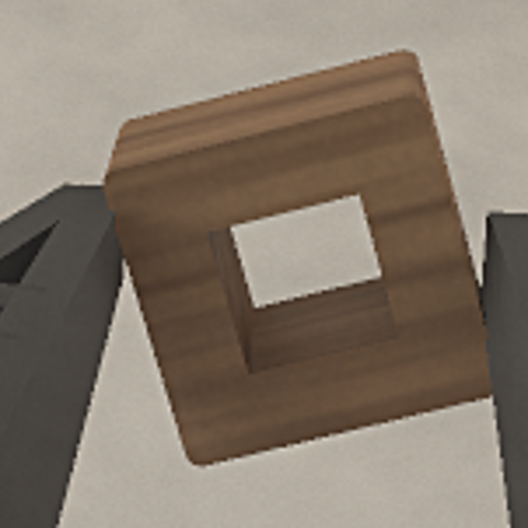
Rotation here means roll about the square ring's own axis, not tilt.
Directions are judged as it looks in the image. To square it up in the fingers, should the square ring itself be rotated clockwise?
Yes
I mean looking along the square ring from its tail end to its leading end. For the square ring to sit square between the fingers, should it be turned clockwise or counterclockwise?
Clockwise
